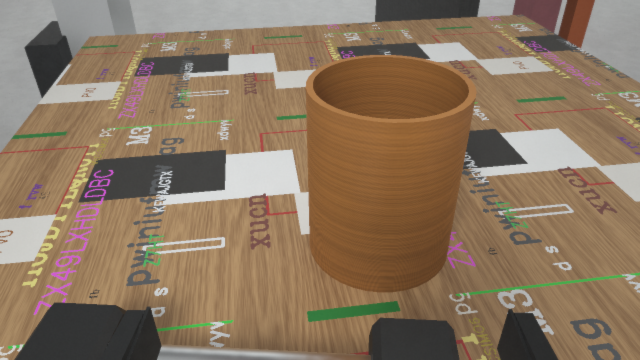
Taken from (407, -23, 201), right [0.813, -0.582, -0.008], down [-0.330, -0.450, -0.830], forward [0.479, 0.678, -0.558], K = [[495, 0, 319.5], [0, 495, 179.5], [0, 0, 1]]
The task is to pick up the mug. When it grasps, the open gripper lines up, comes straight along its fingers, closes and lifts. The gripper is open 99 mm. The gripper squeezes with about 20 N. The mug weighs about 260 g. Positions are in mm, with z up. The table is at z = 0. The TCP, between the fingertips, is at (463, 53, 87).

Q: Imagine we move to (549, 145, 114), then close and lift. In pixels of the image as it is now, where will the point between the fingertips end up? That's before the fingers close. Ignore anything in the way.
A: (360, 73)

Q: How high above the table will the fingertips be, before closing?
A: 114 mm

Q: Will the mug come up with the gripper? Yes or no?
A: No
